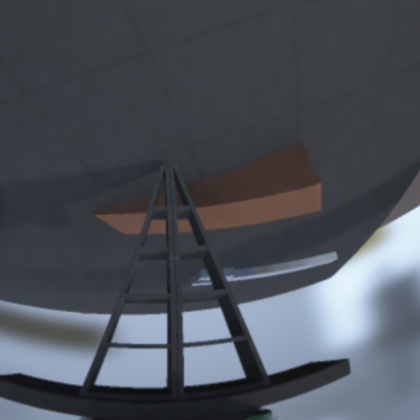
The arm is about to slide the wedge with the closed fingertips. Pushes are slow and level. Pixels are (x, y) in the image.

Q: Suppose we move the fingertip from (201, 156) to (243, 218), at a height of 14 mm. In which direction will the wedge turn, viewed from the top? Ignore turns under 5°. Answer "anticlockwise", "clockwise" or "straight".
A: clockwise
